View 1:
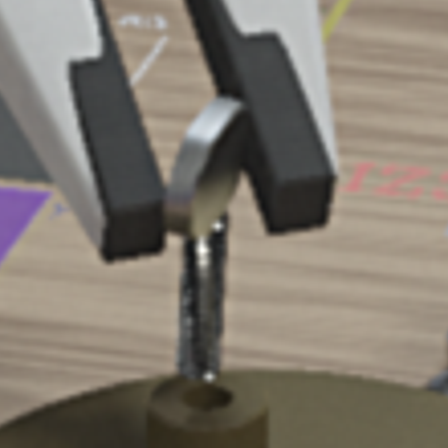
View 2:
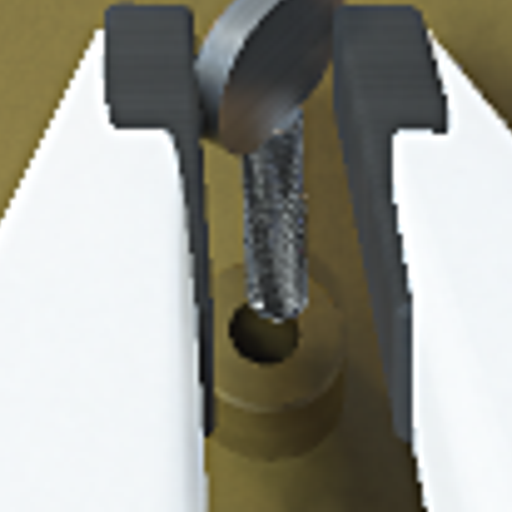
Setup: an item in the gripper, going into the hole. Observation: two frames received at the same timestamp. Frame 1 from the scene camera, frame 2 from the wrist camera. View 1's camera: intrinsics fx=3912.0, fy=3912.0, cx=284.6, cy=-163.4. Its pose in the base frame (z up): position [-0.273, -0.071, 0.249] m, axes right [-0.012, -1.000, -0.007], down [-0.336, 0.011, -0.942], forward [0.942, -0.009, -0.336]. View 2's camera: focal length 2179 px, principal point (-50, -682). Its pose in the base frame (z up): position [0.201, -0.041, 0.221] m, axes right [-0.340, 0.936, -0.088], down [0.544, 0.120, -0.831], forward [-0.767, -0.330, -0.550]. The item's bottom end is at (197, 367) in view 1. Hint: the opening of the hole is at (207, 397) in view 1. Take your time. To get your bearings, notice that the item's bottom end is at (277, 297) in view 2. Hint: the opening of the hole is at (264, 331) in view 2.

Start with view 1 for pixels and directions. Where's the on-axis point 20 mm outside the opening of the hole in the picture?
(204, 227)

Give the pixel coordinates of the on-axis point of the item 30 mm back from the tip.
(211, 131)

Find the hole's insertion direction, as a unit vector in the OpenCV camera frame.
[0.01, 0.94, 0.34]

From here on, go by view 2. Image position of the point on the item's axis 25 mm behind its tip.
(268, 55)

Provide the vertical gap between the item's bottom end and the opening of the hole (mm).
4.0 mm

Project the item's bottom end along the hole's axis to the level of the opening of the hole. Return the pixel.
(277, 326)

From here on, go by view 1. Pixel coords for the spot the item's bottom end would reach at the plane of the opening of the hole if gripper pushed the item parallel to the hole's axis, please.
(198, 401)

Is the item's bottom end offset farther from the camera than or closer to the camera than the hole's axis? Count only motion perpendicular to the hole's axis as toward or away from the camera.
Closer

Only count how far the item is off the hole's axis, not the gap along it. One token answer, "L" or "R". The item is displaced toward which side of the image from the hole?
L

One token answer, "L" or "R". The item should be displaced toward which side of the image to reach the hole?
R

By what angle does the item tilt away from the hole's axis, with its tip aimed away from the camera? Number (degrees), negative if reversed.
9.8

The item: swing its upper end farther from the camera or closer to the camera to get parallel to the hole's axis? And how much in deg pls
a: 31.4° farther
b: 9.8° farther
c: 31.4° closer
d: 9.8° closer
b

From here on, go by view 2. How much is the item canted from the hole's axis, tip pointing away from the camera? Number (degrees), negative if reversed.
-10.3

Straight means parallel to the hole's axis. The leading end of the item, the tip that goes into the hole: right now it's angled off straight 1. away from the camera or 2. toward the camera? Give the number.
2

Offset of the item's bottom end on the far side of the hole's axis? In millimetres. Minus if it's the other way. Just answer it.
0.5
